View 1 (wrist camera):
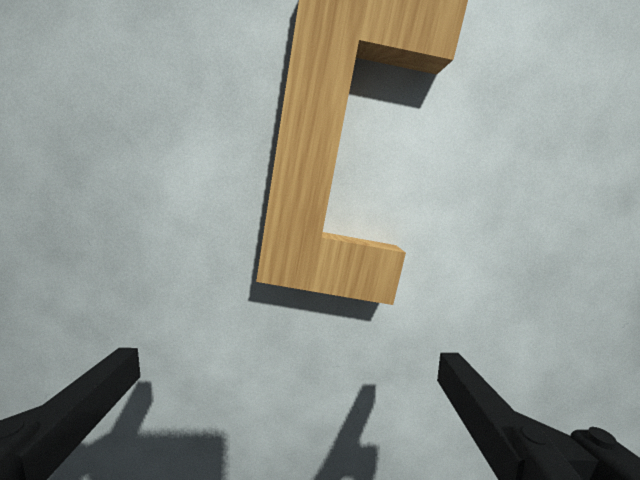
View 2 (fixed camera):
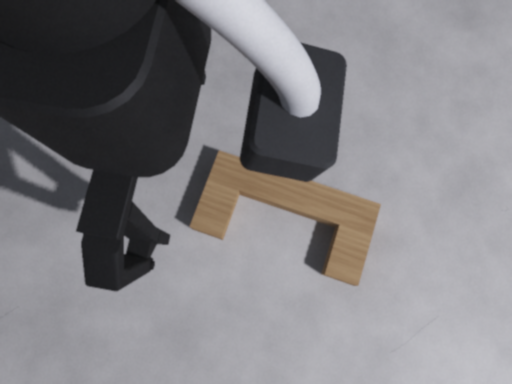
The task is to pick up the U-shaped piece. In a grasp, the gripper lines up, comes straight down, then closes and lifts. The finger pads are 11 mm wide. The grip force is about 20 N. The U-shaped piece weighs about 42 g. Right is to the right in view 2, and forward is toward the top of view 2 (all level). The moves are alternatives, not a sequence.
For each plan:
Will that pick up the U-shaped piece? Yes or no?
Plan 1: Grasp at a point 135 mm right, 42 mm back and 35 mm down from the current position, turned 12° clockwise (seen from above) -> No
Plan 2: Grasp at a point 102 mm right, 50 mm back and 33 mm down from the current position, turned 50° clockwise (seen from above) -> Yes
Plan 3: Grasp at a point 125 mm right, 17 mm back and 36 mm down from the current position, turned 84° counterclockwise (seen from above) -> No
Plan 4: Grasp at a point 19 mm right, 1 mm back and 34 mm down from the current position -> No
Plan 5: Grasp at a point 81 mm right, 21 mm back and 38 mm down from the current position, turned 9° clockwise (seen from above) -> Yes
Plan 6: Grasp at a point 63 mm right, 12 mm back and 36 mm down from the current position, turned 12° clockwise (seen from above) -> Yes
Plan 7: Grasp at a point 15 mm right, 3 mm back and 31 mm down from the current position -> No
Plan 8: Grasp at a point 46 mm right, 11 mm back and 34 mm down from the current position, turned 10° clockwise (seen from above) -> Yes
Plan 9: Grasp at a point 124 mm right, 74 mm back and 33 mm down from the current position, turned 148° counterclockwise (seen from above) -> No
